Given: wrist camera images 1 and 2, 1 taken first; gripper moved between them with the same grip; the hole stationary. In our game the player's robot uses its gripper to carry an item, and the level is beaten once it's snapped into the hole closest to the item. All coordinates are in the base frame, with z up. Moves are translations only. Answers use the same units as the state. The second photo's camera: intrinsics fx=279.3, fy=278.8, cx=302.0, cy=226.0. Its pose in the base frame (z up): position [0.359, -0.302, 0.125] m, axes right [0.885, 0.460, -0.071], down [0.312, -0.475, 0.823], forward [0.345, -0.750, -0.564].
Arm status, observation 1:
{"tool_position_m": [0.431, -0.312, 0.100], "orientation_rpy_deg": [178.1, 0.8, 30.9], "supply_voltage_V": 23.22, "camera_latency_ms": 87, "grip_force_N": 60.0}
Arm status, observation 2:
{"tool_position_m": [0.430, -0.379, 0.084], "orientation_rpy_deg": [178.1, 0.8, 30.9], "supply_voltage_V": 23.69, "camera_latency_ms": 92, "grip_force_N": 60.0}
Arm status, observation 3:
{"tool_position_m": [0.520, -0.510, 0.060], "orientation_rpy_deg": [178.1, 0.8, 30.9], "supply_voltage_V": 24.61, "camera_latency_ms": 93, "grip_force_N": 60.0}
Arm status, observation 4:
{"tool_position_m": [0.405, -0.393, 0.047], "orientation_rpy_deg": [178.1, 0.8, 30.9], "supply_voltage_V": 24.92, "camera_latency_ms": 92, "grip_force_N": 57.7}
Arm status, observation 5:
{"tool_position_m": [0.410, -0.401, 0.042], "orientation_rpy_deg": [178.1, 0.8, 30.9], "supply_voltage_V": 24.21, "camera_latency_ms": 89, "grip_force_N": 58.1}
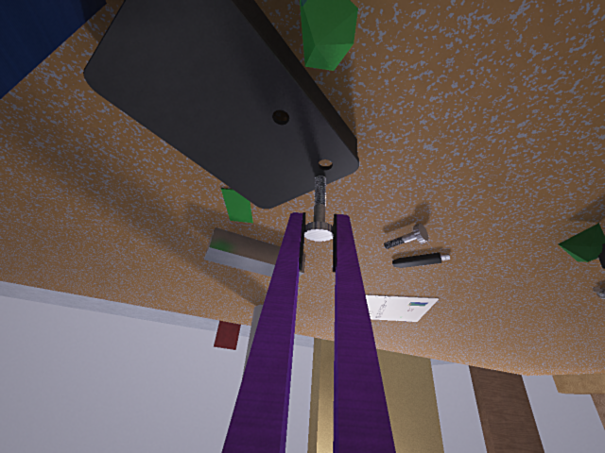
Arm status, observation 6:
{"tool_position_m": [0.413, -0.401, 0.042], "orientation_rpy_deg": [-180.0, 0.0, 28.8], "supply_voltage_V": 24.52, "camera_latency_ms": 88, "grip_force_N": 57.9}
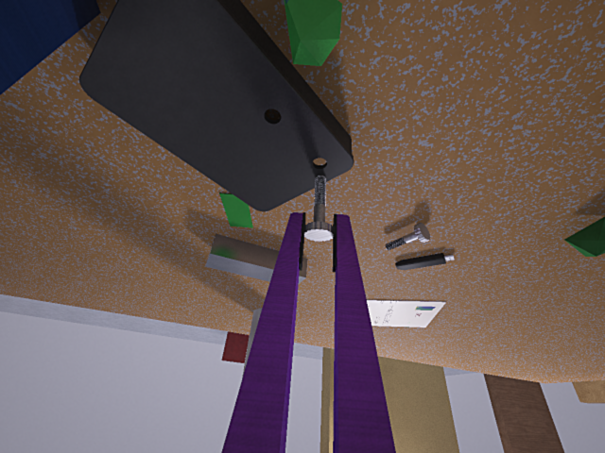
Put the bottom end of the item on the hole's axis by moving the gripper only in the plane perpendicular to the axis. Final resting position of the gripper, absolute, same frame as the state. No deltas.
[0.408, -0.393, 0.042]

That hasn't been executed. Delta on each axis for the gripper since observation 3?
[-0.107, 0.109, -0.018]

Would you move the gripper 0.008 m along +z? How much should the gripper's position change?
[0.000, 0.000, 0.008]
